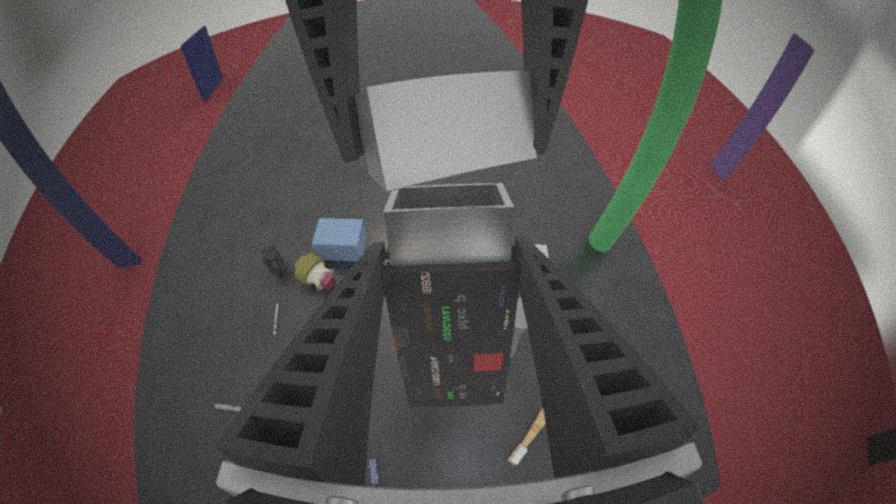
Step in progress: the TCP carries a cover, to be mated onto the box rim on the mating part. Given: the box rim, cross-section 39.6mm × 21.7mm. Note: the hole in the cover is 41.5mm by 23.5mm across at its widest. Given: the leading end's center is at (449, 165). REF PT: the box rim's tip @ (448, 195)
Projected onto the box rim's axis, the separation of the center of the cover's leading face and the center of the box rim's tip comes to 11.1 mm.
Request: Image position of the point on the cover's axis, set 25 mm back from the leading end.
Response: (437, 85)
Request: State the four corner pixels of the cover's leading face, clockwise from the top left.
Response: (369, 175), (490, 148), (536, 158), (387, 192)
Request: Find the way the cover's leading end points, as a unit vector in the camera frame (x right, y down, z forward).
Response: [0.13, 0.87, 0.47]
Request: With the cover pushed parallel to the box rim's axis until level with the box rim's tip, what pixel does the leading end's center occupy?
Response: (450, 198)
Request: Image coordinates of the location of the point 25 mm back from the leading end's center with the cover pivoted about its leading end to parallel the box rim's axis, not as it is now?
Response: (446, 84)
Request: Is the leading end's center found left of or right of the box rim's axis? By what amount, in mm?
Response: Right, 0.7 mm
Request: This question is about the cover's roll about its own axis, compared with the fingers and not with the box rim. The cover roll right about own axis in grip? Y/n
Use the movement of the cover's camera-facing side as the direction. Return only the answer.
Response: Yes
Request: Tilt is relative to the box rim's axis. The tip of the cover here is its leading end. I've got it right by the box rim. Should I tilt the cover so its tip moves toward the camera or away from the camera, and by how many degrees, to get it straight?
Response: Tip away from the camera, 4.8°
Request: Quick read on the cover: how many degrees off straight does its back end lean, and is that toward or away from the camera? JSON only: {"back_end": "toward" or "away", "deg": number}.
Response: {"back_end": "away", "deg": 4.8}
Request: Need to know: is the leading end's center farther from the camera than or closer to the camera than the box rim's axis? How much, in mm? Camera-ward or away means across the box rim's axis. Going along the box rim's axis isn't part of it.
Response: Closer, 2.6 mm
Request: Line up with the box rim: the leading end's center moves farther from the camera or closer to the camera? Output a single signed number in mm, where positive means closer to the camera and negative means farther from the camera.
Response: -2.6
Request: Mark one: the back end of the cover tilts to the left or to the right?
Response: left
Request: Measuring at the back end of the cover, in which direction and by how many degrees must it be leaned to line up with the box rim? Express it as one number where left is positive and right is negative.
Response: -5.8°
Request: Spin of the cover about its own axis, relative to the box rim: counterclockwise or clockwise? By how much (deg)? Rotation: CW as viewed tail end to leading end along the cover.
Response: Counterclockwise, 22.4°
